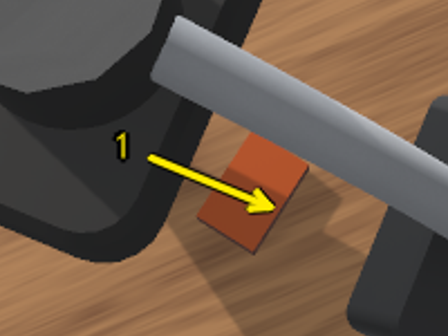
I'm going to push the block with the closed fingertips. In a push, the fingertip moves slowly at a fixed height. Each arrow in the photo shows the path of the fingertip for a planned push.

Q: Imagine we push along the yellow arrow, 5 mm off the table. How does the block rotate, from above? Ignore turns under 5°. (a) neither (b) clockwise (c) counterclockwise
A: c
